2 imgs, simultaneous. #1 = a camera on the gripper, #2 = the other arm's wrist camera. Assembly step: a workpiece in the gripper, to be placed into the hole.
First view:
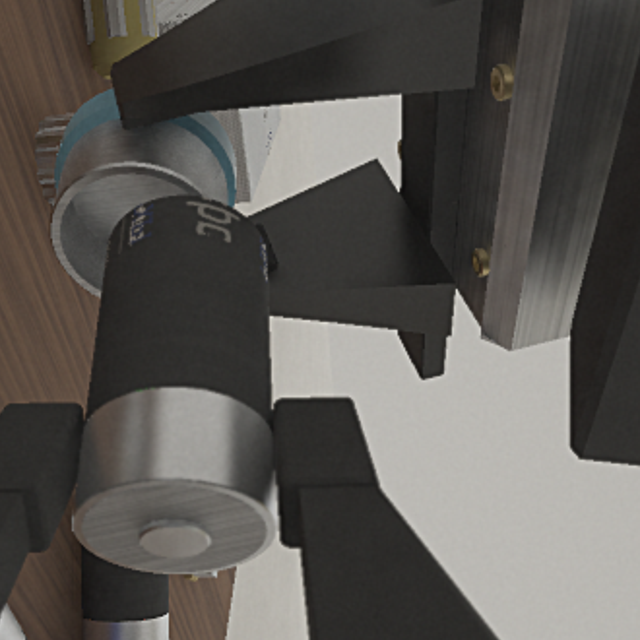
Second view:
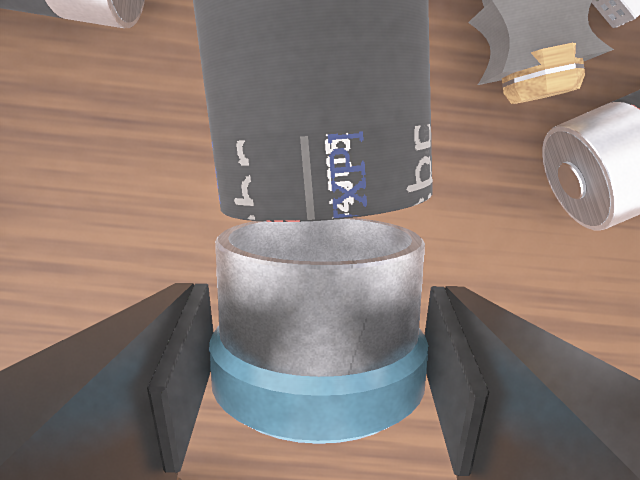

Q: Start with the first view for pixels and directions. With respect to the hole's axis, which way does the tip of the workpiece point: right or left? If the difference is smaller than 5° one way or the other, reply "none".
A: none
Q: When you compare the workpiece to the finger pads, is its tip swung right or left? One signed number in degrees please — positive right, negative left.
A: 0
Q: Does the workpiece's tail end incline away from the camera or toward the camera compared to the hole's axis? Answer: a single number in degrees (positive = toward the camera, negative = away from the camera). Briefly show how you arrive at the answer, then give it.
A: Tip at [187, 258]
50 mm back along its center line: [174, 533]
If it were straight, that would be at [168, 515]
The difference has a component of 19.3 px away from the camera
At about 4.4 px/mm, that's 19.3 / 4.4 = 4.4 mm
Its tail end leans asin(4.4 / 50) = 5° that way, so its tip points toward the camera
So: -5
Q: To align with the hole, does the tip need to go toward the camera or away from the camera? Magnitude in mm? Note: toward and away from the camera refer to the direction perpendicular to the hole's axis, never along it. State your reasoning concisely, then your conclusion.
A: The first view: tip at [187, 258], hole at [138, 242]
The second view: tip at [326, 201], hole at [320, 235]
Let g be the gap along the axis, d the offset away from the first view's camera, and s the offset to the right in the first view
s ≈ 8.3 mm
In the first view it looks 1.1 mm out along the axis: 0.61 g + 0.79 d - 0.04 s = 1.1
In the second view it looks 4.3 mm out along the axis: 0.97 g + 0.07 d - 0.22 s = 4.3
Solving: g = 6.5 mm, d = -3.2 mm
So: 3.2 mm away
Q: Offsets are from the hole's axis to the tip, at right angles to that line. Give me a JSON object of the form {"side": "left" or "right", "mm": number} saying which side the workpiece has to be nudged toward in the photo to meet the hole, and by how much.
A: {"side": "left", "mm": 8.3}
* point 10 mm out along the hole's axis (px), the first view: [133, 280]
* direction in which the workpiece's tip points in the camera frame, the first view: [0.00, -0.82, 0.57]
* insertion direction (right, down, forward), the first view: [0.01, -0.77, 0.64]
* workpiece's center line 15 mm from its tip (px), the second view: [316, 75]
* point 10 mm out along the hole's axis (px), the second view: [321, 166]
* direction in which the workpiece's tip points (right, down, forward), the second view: [0.08, 0.97, 0.25]
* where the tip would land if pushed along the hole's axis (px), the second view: [325, 251]
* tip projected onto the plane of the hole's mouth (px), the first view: [189, 233]
